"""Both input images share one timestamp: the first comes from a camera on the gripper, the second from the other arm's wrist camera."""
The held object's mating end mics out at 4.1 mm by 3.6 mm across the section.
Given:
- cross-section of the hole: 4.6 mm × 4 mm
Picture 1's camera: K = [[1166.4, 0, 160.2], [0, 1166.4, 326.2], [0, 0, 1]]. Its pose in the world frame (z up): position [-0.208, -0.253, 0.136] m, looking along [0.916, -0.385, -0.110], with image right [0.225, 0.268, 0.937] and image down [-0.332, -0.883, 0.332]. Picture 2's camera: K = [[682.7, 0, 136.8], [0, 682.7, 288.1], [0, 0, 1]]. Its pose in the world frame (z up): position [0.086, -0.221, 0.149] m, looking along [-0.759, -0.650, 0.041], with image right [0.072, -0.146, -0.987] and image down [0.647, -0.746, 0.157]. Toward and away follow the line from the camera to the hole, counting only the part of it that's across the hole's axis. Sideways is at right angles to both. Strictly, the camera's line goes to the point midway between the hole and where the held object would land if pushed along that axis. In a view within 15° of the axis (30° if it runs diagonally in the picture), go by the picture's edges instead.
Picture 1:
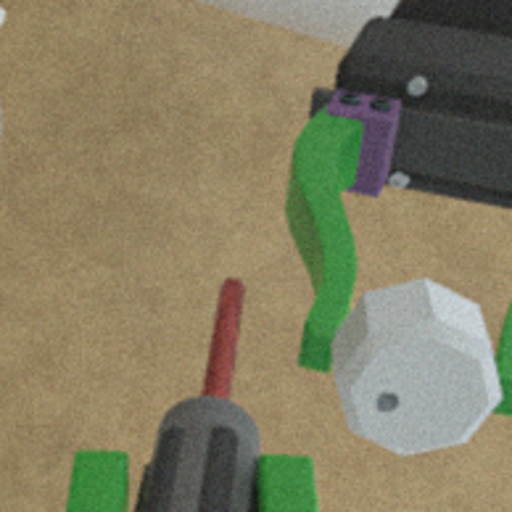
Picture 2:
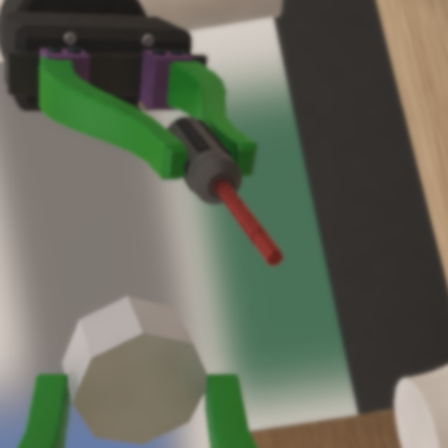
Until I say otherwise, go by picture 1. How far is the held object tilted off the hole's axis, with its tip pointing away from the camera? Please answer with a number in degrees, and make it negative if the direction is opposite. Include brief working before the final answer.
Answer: Tip at [233, 286]
50 mm back along its center line: [204, 468]
If it were straight, that would be at [221, 475]
The difference has a component of 8.2 px nearer to the camera
At about 6.37 px/mm, that's 8.2 / 6.37 = 1.3 mm
Its back end leans asin(1.3 / 50) = 1° that way, so its tip points further from the camera
=> +1

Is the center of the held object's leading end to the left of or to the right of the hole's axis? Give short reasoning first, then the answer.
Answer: Tip at [233, 286], hole at [387, 402]
Gap along the axis ≈ 0.5 mm
Pushed straight in, it lands at [233, 285]
Its miss has a component of 147.0 px to the left
Scale that way ≈ 6.02 px/mm
Offset = 147.0 / 6.02 = 24.4 mm
=> left

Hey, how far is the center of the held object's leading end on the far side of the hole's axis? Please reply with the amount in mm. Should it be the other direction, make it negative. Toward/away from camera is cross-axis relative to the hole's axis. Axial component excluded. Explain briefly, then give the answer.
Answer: Picture 1: tip at [233, 286], hole at [387, 402]
Picture 2: tip at [275, 258], hole at [148, 350]
Let g be the gap along the axis, d the offset away from picture 1's camera, and s the offset to the right in picture 1
s ≈ -24.4 mm
In picture 1 it looks -21.9 mm out along the axis: 0.57 g + 0.82 d + 0.09 s = -21.9
In picture 2 it looks 7.3 mm out along the axis: 0.62 g - 0.68 d + 0.39 s = 7.3
Solving: g = 0.4 mm, d = -24.3 mm
=> -24.3

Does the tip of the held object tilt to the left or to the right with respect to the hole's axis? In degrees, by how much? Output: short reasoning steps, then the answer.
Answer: Tip at [233, 286]
50 mm back along its center line: [204, 468]
If it were straight, that would be at [221, 475]
The difference has a component of 16.9 px to the left
At about 7.9 px/mm, that's 16.9 / 7.9 = 2.1 mm
Its back end leans asin(2.1 / 50) = 2° that way, so its tip points to the right
=> 2 degrees right
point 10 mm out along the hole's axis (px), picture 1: [392, 436]
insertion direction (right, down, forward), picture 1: [0.08, -0.51, 0.86]
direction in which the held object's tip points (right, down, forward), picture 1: [0.13, -0.49, 0.86]
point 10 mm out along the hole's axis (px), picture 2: [137, 326]
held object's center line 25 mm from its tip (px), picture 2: [239, 210]
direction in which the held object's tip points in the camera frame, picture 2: [0.19, 0.52, -0.84]
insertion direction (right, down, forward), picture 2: [0.23, 0.50, -0.84]
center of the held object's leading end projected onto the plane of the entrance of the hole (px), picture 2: [276, 259]
